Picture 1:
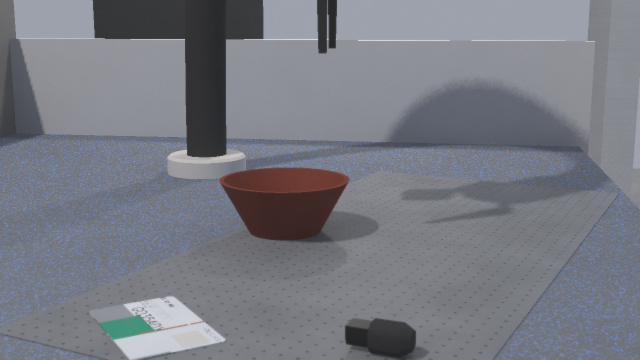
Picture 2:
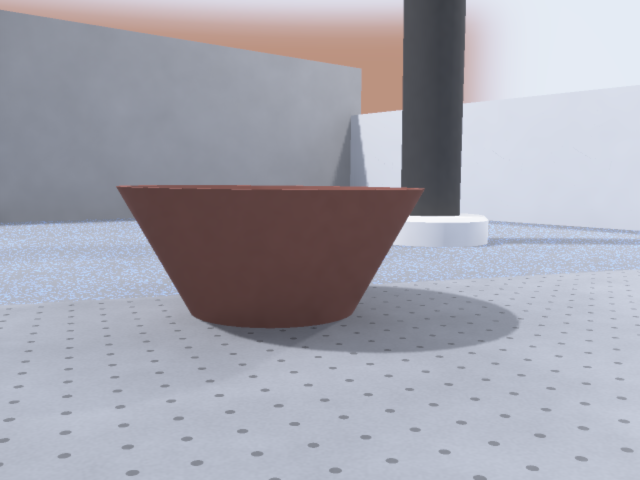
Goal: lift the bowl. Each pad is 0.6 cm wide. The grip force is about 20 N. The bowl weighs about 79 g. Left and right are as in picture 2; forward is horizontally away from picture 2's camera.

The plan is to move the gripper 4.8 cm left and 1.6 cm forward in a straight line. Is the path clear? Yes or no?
Yes
